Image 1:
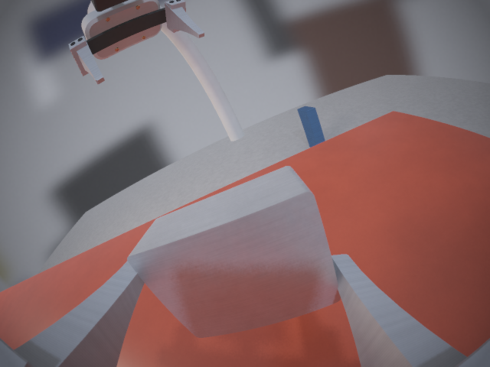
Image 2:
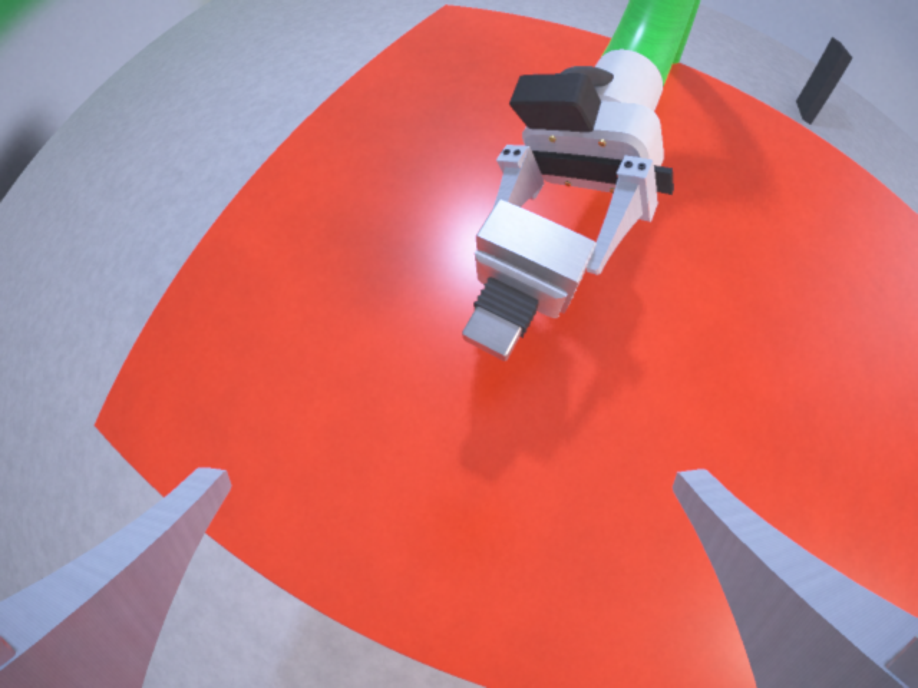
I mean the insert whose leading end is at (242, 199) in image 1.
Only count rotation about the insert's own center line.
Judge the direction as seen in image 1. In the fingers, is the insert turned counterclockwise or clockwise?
counterclockwise
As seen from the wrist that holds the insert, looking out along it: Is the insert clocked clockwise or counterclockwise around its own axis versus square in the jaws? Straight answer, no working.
counterclockwise
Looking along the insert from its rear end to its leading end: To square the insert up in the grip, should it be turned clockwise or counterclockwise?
clockwise
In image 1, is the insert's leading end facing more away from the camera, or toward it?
away
